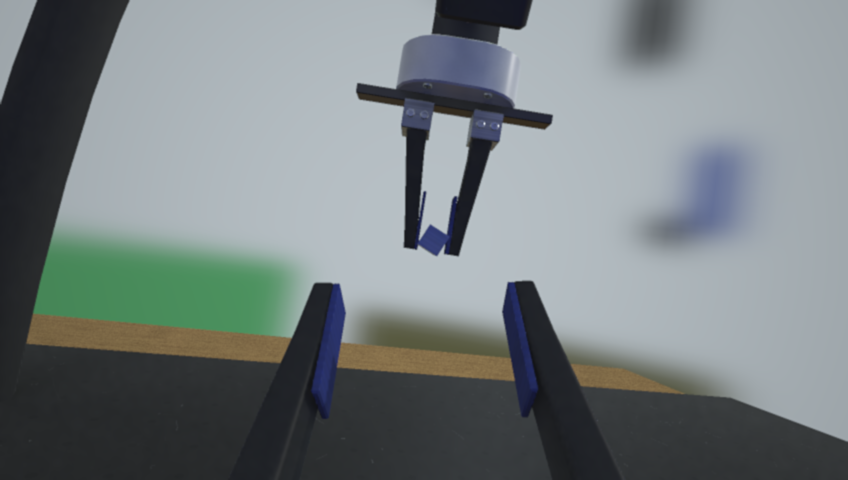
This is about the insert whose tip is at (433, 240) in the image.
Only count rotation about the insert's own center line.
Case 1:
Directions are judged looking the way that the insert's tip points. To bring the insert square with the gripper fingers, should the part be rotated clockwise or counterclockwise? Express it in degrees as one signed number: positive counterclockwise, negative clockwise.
-24

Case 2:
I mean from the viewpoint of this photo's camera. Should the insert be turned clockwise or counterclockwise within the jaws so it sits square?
Counterclockwise
